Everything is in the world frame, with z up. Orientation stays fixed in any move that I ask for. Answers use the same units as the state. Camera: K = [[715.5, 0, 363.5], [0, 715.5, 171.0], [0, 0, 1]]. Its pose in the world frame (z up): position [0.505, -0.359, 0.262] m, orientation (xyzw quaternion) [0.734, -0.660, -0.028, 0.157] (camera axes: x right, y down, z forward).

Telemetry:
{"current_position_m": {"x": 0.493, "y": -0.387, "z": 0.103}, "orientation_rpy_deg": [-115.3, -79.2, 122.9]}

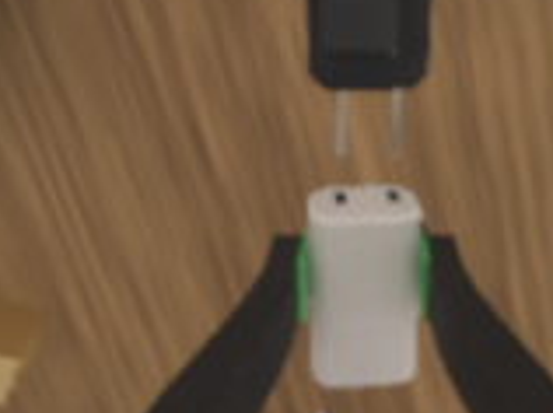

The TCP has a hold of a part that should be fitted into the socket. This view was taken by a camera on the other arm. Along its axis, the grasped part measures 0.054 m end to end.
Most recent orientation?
[-115.3, -79.2, 122.9]
